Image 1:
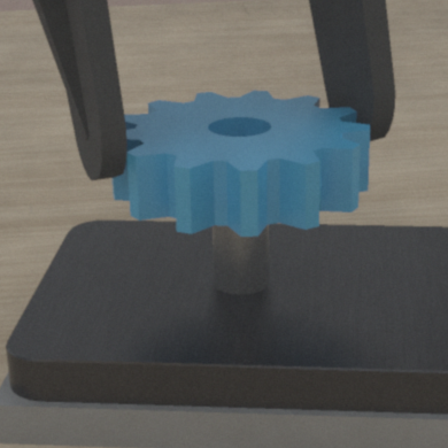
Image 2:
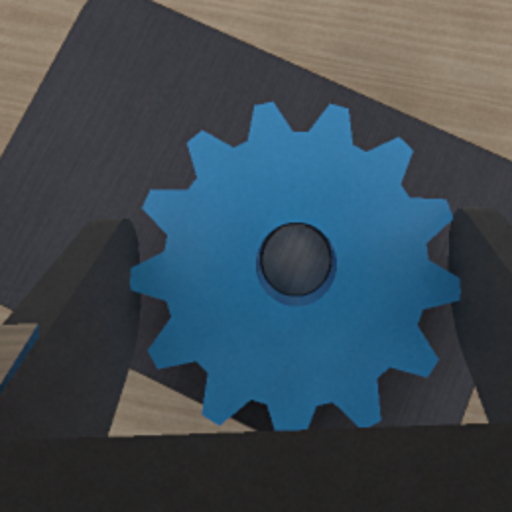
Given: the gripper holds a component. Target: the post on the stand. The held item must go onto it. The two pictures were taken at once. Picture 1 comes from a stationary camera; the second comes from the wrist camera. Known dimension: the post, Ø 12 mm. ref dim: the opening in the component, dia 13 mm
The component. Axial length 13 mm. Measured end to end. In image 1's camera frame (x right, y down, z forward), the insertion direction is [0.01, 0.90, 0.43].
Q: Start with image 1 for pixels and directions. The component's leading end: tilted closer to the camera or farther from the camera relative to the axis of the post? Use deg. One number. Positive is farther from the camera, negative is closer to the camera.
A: 0
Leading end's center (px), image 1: (240, 187)
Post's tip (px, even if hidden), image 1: (240, 190)
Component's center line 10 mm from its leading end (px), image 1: (239, 141)
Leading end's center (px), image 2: (296, 258)
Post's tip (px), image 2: (296, 259)
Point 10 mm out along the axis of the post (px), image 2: (296, 263)
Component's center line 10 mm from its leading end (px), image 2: (296, 262)
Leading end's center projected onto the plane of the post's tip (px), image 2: (296, 258)
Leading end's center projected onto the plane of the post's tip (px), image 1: (240, 190)
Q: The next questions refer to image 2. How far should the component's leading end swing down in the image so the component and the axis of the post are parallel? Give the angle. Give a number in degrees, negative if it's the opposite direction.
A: 0
